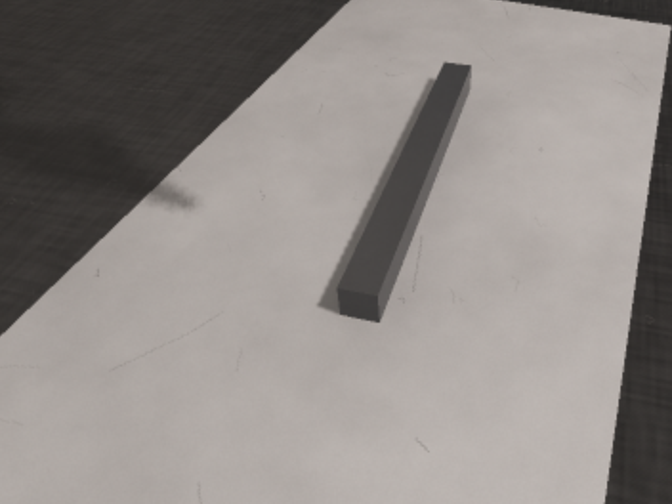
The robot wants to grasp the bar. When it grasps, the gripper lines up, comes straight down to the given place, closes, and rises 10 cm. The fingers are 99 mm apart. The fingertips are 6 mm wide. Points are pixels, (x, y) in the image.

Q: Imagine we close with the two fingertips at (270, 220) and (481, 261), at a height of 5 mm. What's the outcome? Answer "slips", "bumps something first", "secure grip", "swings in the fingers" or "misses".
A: secure grip
